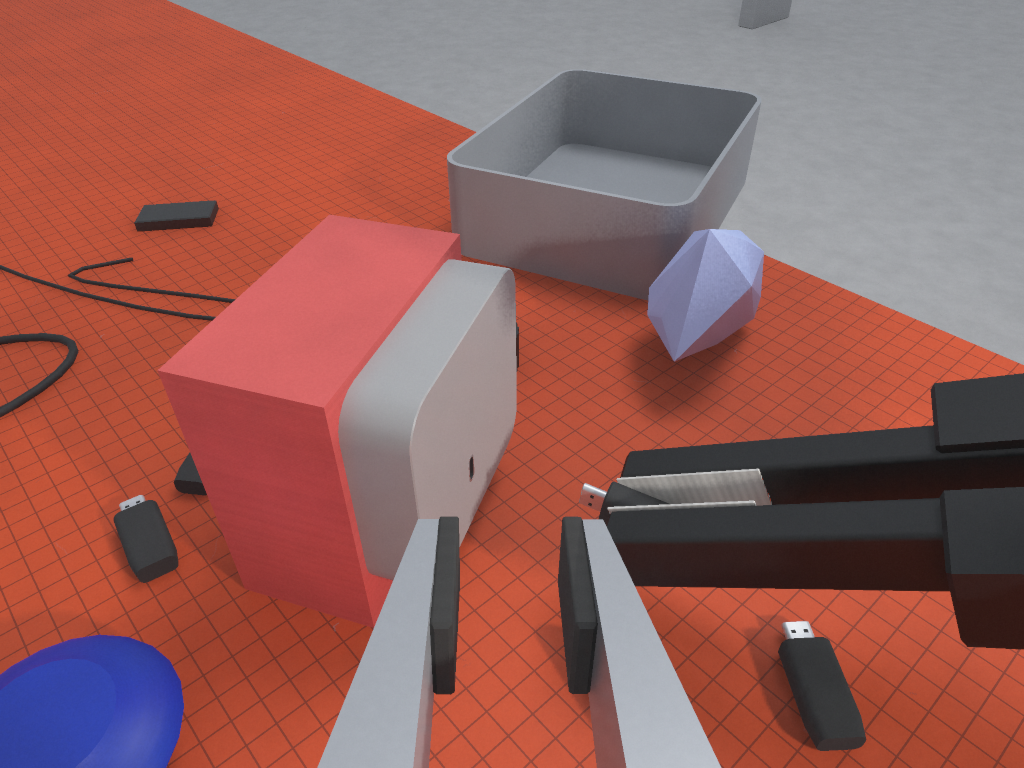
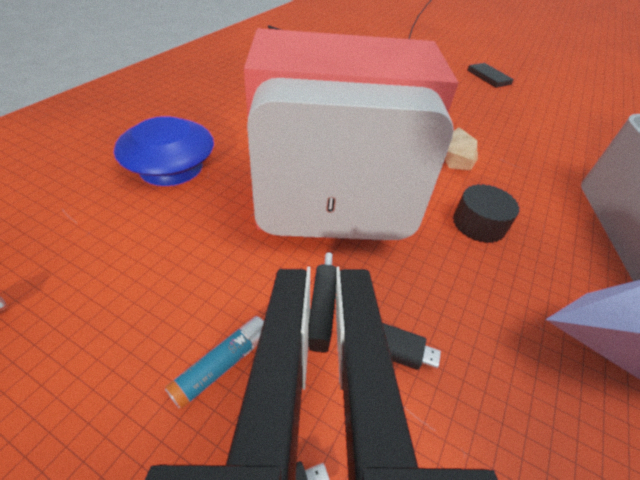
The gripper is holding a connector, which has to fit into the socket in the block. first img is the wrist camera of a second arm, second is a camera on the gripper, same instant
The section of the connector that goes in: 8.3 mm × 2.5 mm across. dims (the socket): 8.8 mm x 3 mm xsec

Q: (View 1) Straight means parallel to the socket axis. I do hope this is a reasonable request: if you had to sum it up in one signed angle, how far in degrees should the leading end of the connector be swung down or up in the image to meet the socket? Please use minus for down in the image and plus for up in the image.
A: -9°

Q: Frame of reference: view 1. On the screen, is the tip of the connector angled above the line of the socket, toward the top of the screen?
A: Yes

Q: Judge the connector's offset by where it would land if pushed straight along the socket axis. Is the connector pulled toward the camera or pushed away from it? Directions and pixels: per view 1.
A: pulled

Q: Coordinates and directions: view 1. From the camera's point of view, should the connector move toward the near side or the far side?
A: Toward the far side.
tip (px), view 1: (581, 492)
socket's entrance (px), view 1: (471, 468)
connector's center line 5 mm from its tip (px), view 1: (598, 499)
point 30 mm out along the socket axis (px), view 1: (568, 490)
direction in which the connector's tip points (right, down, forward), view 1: [-0.90, -0.35, 0.25]
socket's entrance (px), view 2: (330, 204)
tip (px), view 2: (329, 258)
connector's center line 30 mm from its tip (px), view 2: (320, 331)
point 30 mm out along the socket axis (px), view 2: (332, 254)
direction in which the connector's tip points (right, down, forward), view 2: [0.11, -0.80, 0.59]
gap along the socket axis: 34.3 mm
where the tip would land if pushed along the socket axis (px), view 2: (327, 200)
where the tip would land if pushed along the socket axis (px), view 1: (468, 466)

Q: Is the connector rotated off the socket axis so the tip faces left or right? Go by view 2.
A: right

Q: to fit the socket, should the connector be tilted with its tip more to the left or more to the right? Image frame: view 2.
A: left
